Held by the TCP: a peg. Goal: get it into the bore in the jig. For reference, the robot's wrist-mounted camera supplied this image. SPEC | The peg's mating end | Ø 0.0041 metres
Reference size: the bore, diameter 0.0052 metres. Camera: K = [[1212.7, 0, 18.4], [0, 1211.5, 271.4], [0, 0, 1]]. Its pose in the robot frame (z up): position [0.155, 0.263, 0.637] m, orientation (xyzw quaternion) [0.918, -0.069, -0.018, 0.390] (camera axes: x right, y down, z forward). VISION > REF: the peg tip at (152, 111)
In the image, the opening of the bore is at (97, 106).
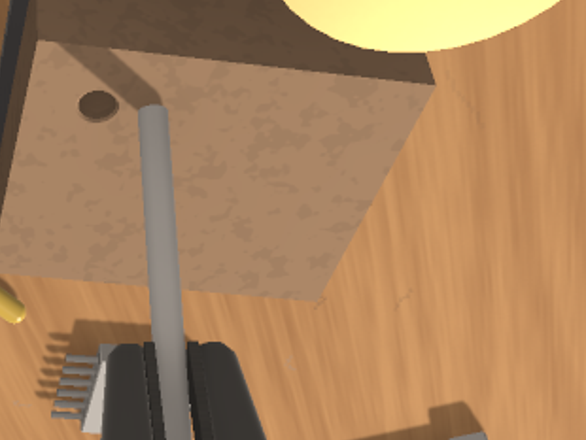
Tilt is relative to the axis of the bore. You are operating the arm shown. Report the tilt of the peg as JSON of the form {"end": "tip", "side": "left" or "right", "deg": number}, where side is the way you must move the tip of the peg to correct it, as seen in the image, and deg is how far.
{"end": "tip", "side": "left", "deg": 2}
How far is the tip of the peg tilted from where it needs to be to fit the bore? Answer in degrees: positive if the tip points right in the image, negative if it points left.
+2°
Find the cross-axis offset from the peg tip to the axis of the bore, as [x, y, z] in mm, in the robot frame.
[-7.4, 1.2, -0.1]
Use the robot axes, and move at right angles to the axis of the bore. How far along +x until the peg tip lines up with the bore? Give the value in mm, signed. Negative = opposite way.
-7
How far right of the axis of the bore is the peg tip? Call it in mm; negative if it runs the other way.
7
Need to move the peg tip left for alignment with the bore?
Yes
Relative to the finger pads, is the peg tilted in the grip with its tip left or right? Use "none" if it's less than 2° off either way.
none
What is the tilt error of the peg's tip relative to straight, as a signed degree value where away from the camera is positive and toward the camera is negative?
-20°
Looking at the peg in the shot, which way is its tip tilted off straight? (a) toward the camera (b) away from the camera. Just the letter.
a
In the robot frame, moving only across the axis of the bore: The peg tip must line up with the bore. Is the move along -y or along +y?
+y
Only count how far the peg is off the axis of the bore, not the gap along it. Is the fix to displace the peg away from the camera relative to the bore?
No
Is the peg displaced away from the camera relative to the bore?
Yes
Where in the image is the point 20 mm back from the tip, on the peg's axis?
(162, 249)
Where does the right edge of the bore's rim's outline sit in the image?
(116, 104)
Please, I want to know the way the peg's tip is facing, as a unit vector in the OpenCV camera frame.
[-0.03, -0.94, 0.33]
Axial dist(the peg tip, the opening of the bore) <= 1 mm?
Yes
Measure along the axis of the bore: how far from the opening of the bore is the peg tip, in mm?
1 mm
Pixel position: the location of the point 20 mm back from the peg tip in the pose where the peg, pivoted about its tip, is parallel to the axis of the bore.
(165, 221)
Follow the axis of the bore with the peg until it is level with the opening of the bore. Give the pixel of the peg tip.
(152, 107)
